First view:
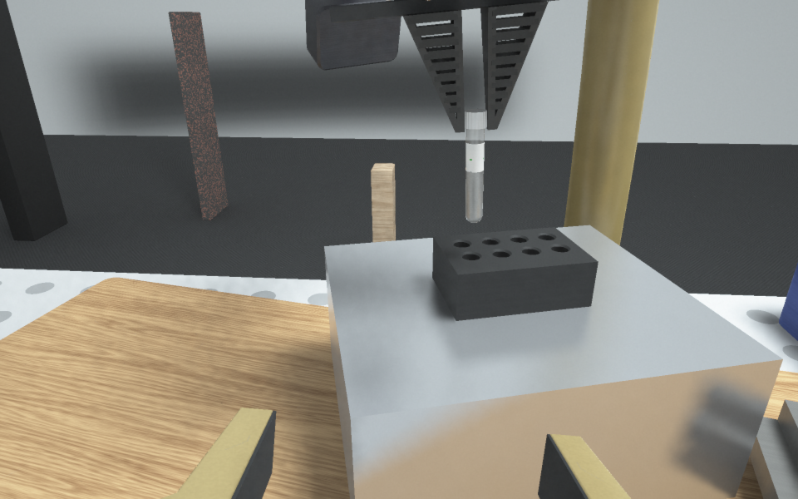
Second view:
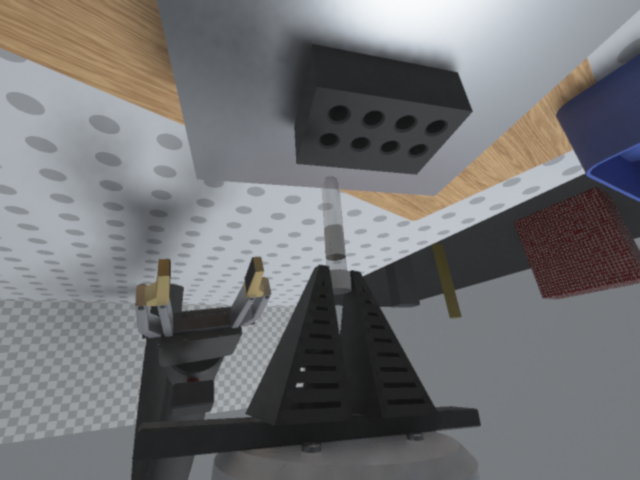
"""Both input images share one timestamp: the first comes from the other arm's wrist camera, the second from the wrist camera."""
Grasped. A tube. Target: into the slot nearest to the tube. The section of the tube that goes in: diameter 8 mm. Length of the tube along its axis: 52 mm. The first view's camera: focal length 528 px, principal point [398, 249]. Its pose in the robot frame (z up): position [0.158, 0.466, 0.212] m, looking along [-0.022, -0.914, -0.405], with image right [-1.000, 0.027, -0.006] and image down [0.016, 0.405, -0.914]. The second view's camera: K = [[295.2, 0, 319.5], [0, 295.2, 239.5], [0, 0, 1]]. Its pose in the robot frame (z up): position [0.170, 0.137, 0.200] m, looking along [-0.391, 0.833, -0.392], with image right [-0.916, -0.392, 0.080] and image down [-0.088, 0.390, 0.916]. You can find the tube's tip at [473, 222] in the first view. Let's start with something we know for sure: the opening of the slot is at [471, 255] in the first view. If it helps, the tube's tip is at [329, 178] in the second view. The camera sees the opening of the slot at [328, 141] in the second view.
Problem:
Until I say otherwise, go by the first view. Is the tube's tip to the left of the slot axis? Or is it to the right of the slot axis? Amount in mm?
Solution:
0.5 mm right
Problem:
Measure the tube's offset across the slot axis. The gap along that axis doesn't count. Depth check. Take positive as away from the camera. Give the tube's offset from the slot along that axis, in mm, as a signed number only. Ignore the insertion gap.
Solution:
-2.9
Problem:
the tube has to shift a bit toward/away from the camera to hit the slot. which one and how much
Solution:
away, 2.9 mm
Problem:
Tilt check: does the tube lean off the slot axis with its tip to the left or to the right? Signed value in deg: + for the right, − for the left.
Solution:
2
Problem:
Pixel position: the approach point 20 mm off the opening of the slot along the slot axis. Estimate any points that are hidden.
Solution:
[473, 217]
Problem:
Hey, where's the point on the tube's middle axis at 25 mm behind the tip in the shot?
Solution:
[474, 170]
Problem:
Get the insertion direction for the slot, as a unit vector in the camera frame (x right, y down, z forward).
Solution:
[0.01, 0.91, 0.40]
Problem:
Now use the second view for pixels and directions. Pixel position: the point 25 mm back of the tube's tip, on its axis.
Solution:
[333, 228]
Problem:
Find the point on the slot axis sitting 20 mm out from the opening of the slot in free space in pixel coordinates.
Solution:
[333, 176]
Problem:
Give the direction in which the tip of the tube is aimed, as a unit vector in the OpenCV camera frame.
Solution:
[-0.05, -0.91, 0.41]
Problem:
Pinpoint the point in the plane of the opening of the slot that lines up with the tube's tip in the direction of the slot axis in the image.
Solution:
[326, 145]
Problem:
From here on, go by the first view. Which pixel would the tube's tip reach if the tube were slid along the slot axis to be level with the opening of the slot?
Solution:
[471, 258]
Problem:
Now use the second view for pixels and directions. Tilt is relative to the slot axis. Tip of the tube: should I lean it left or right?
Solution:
Left.
